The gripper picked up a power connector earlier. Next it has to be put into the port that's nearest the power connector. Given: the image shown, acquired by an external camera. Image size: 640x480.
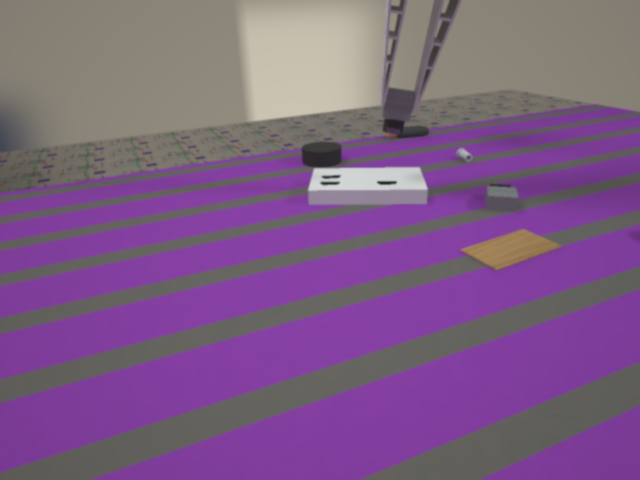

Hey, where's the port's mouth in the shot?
(387, 182)

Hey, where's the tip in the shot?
(392, 132)

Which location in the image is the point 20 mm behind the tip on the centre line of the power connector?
(397, 105)

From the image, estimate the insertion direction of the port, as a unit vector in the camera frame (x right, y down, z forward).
[0.04, 0.90, 0.44]

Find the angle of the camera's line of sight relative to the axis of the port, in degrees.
70 degrees

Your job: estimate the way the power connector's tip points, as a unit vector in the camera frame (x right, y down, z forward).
[-0.13, 0.88, 0.45]

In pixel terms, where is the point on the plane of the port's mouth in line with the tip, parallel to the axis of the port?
(390, 180)

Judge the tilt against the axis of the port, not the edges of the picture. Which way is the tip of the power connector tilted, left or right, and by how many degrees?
Left, 10 degrees

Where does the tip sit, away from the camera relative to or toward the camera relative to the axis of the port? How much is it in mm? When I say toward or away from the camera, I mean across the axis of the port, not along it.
Unclear from this view: probably between 1 mm toward and 9 mm away. I'd look again from closer, or from another side.
